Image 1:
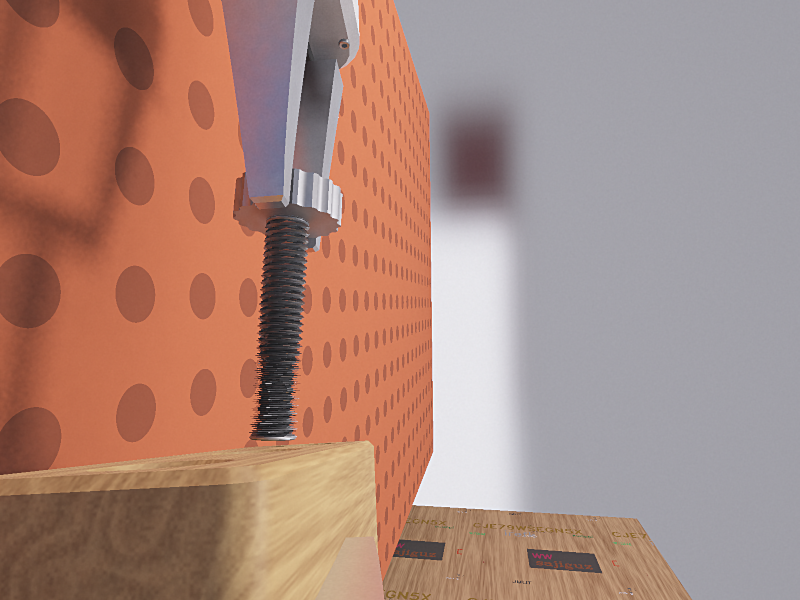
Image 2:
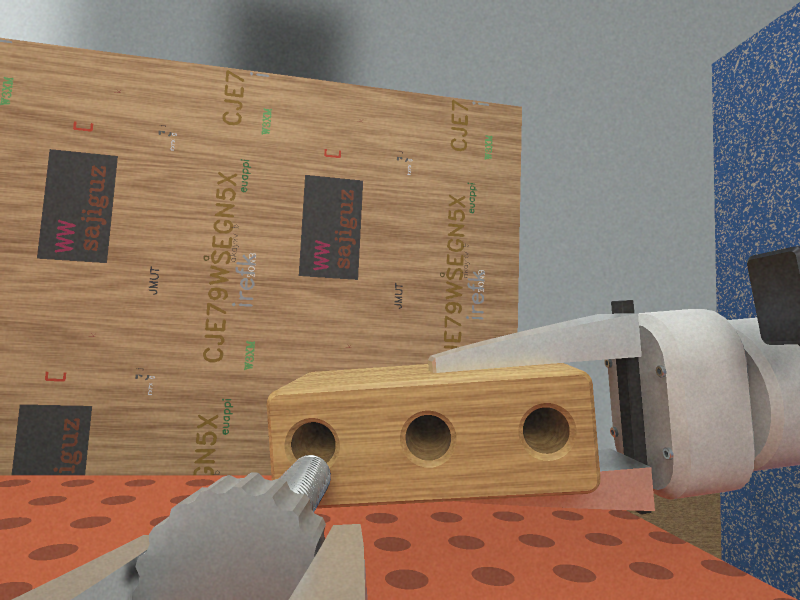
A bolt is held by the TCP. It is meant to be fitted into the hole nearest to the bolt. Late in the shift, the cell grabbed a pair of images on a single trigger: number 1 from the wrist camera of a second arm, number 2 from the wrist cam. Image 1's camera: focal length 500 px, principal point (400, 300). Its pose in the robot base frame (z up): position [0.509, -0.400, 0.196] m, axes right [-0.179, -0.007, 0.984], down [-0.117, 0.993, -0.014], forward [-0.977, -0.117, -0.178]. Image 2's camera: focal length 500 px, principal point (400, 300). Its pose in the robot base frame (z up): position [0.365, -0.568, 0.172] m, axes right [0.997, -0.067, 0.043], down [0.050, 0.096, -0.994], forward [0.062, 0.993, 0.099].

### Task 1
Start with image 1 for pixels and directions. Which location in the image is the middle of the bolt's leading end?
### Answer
(272, 439)

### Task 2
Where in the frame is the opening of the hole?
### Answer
(303, 444)

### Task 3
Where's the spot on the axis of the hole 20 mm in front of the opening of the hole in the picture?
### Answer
(303, 384)

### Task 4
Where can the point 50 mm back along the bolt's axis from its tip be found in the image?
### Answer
(283, 293)

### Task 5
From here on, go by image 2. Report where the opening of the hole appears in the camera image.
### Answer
(312, 446)

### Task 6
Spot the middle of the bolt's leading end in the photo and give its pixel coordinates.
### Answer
(310, 475)

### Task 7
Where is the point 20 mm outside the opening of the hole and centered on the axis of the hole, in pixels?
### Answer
(298, 462)

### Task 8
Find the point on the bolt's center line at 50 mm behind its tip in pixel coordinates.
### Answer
(277, 520)

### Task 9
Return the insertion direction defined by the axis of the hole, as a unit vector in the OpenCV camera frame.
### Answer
[0.06, 0.02, 1.00]

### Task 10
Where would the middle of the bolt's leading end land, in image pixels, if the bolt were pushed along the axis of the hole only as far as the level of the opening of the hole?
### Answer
(312, 473)

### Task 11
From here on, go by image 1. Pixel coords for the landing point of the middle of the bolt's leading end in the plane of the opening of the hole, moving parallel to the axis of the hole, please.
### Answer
(272, 446)

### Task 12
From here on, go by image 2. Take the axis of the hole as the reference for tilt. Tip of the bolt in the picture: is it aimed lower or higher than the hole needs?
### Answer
lower

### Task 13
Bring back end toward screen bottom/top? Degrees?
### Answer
Toward screen bottom, 5°

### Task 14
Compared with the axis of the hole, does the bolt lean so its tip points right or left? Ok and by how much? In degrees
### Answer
Left, 3°

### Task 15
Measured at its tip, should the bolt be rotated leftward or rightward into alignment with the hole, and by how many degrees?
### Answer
Rightward, 3°

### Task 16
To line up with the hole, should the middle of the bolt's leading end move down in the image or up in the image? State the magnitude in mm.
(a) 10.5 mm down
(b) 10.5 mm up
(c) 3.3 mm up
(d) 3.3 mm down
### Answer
b

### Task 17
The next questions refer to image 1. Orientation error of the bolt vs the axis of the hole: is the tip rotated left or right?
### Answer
Left
